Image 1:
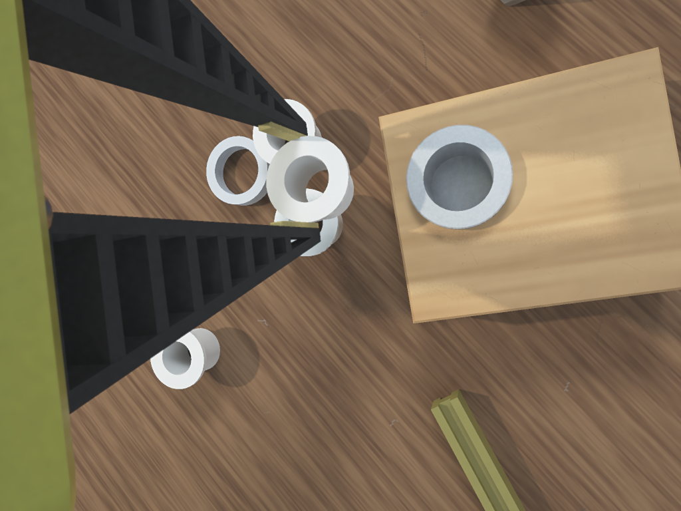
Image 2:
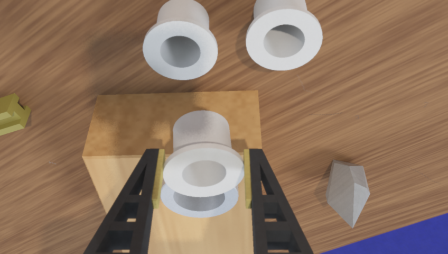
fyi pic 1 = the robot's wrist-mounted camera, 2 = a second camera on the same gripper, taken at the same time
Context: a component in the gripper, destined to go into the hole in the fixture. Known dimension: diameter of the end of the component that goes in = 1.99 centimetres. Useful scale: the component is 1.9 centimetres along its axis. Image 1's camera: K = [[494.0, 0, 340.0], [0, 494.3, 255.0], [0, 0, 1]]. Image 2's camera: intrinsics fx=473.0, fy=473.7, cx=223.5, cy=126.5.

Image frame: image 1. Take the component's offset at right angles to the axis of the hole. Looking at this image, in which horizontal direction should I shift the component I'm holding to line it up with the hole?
To the right.
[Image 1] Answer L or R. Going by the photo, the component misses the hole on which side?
L
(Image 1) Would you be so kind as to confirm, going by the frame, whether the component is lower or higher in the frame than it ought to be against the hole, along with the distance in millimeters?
Lower, 3.2 mm
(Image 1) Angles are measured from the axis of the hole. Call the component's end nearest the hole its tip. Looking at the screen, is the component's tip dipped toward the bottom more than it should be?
Yes
